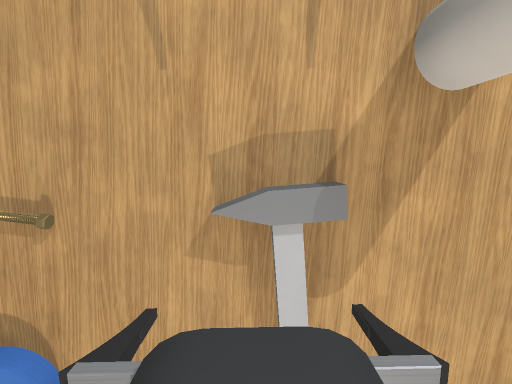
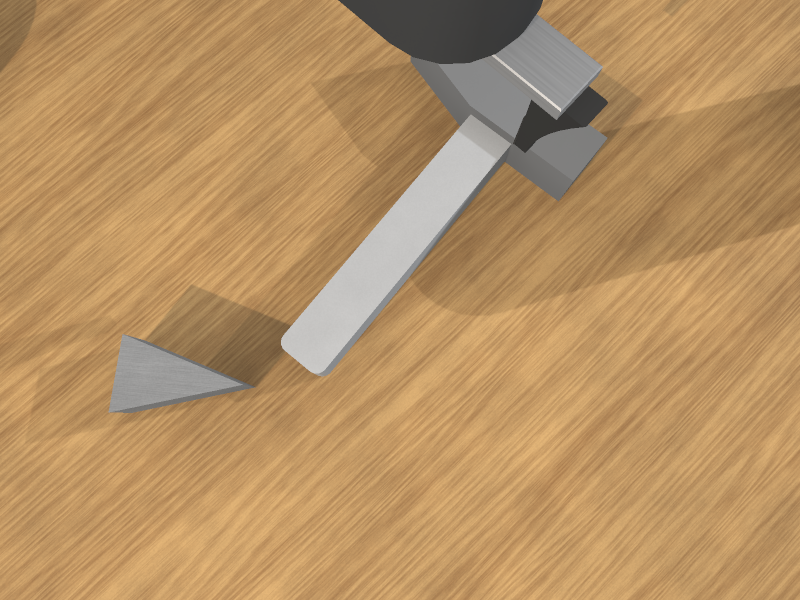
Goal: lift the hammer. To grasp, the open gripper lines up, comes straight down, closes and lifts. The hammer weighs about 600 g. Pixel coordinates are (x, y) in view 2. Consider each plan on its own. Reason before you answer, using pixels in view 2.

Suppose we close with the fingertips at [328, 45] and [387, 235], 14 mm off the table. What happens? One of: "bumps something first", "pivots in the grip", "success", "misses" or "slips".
Way in: a finger hits the hammer at [382, 233].
Answer: bumps something first

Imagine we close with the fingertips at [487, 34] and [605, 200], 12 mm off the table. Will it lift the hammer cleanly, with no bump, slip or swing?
Way in: clear.
The fingers overlap it by 16 mm from their tips.
They meet a corner or a slope.
That's too steep for friction to hold.
Answer: No.
